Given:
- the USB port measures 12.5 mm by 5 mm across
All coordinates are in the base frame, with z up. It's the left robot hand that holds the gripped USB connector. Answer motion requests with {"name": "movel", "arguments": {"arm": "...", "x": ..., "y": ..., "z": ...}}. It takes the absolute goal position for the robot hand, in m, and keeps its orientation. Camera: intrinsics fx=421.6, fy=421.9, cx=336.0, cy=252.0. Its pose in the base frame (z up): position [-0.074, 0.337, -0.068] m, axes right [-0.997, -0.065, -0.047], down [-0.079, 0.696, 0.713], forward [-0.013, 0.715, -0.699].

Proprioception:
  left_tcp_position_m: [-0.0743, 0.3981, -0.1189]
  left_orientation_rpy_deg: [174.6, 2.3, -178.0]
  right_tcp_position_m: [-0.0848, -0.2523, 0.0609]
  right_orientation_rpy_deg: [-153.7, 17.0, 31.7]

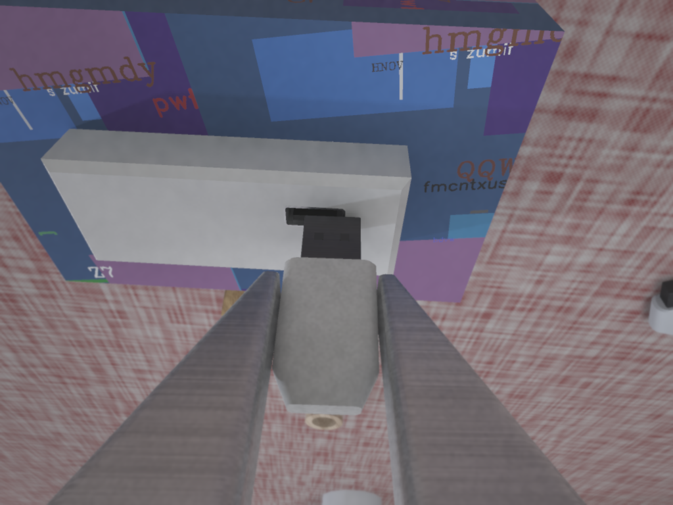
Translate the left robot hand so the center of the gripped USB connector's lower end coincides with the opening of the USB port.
{"name": "movel", "arguments": {"arm": "left", "x": -0.0703, "y": 0.3977, "z": -0.1195}}
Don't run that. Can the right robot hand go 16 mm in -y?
{"name": "movel", "arguments": {"arm": "right", "x": -0.0848, "y": -0.2683, "z": 0.0609}}
